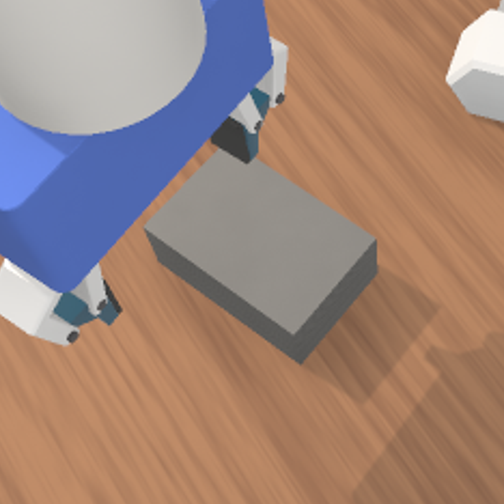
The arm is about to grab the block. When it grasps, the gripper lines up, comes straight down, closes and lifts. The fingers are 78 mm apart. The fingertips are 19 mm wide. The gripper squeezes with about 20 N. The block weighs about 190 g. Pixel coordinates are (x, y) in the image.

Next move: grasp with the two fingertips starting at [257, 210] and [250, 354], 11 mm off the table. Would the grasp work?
No.
